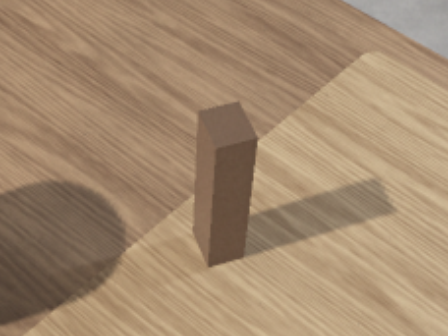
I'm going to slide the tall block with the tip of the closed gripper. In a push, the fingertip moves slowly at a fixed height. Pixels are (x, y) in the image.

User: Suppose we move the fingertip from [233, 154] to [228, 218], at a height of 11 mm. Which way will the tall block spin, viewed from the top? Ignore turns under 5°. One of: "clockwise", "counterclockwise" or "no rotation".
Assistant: clockwise
